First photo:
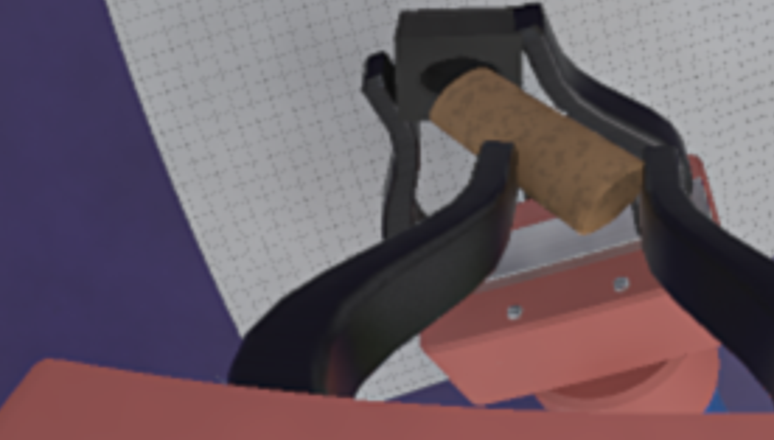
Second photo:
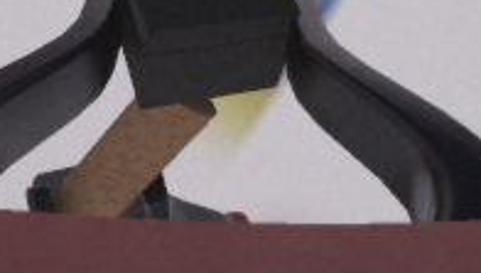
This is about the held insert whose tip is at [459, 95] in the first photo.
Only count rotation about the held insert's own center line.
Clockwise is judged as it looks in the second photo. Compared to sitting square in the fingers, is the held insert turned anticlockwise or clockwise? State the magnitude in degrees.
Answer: Clockwise, 27 deg

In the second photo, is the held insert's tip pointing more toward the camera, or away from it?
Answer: Toward

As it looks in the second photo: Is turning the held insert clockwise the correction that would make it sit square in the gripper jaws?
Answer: No
